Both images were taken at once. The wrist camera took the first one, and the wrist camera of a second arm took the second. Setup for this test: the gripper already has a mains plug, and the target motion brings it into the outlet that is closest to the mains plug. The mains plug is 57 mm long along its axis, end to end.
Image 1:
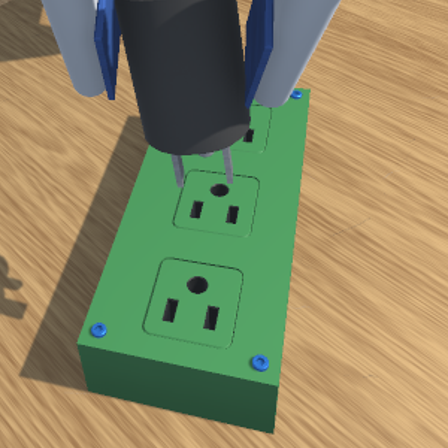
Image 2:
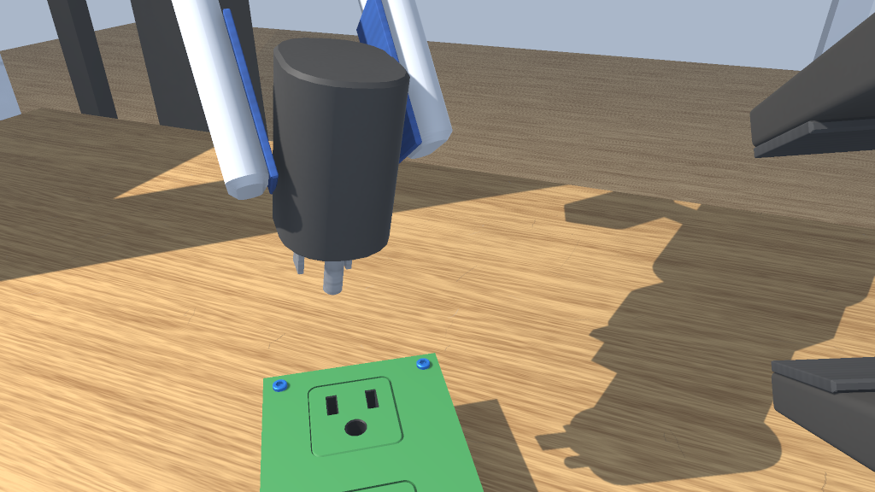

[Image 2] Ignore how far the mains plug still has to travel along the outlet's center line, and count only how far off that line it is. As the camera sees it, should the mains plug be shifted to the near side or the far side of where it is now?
the far side
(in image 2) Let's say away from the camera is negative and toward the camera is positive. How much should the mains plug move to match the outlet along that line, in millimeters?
-4.3 mm
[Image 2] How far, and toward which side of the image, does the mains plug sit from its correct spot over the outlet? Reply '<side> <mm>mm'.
left 3.8mm
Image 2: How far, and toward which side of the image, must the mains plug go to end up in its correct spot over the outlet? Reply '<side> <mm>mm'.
right 3.8mm
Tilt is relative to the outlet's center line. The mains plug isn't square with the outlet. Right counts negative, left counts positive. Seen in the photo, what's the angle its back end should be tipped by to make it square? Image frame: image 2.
7.8°
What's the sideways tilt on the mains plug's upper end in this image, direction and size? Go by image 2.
Right, 7.8°
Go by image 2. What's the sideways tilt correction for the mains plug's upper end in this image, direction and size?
Left, 7.8°
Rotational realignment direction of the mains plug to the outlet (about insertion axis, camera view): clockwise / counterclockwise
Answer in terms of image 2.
clockwise
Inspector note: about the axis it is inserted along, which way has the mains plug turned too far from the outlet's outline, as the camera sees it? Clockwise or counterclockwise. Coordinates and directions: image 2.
counterclockwise
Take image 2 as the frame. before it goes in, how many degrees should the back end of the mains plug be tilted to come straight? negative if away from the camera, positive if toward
-4.0°
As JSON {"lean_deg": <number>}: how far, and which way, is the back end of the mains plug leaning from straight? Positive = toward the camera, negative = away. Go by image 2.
{"lean_deg": 4.0}
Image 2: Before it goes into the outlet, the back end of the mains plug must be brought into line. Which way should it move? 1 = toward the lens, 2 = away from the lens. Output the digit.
2
